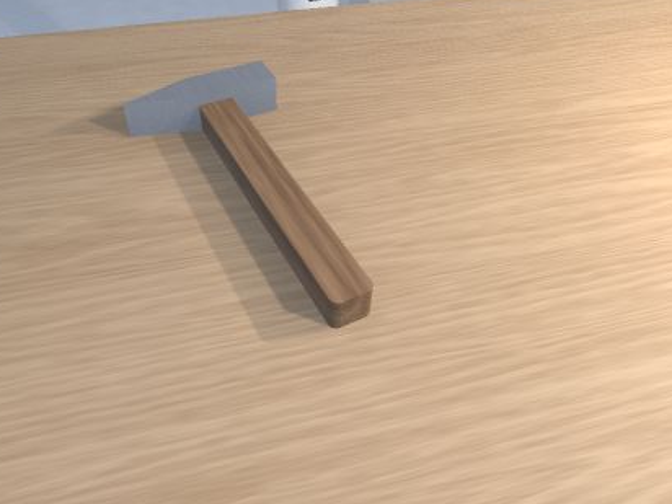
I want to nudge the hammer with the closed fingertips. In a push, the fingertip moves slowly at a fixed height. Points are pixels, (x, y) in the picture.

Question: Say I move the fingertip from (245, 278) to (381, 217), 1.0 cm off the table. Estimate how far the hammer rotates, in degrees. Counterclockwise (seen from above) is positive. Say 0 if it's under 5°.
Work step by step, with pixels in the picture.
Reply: In the picture, it goes mostly right.
The center of mass is at (220, 107). Projected to the push's height, it's at (220, 112).
The push's line passes below the center of mass.
Pushing right, below the center of mass, turns it counterclockwise.
Answer: 24
